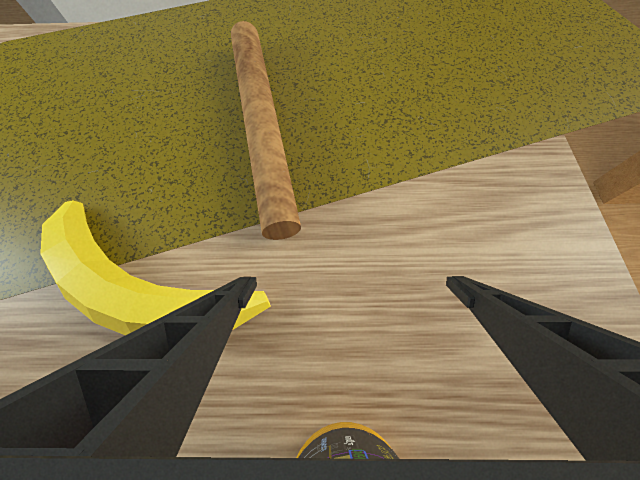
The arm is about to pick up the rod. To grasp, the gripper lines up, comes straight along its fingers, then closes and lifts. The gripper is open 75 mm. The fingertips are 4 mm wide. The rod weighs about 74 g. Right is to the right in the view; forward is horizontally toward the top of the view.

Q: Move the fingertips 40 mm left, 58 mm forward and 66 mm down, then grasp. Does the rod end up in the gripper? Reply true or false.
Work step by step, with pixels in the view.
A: Open fingertips: (228, 226) and (335, 225)
Their height above the table: 8 mm
Way in: clear.
The fingers overlap it by 15 mm from their tips.
Width at the pads: 27 mm
Once gripped, the pads press on it about 10° from head-on.
Weight: about 74 g
Center of mass: (259, 115)
The pads can hold that.
Answer: true

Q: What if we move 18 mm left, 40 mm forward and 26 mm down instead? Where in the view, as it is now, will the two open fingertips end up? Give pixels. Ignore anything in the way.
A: (242, 223) and (379, 221)

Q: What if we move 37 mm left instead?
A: (165, 281) and (351, 281)

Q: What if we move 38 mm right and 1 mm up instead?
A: (353, 279) and (547, 279)

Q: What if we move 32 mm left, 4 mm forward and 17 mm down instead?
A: (198, 282) and (360, 282)

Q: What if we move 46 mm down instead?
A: (276, 303) and (412, 303)

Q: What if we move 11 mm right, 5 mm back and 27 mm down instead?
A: (291, 306) and (448, 306)

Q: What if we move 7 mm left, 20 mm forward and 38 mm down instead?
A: (264, 264) and (399, 263)

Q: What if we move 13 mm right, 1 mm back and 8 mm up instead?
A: (286, 279) and (491, 278)
